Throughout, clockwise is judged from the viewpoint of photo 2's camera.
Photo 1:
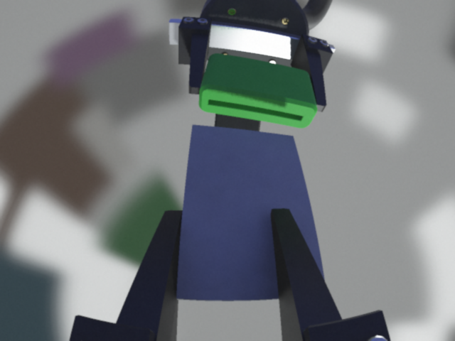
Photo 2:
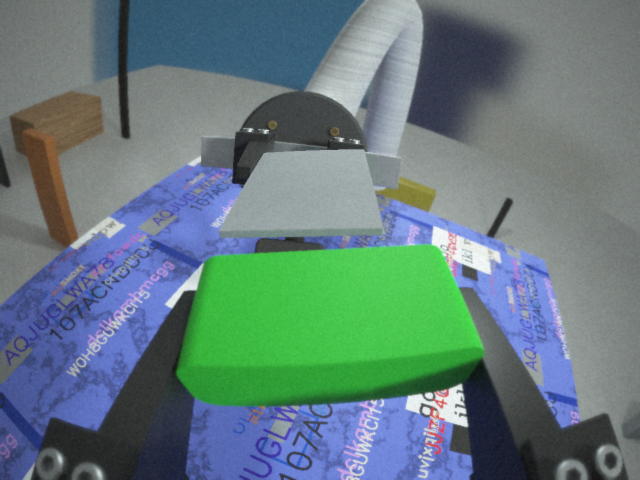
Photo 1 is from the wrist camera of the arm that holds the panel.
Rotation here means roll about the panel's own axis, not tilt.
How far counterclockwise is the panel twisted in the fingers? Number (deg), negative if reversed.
9
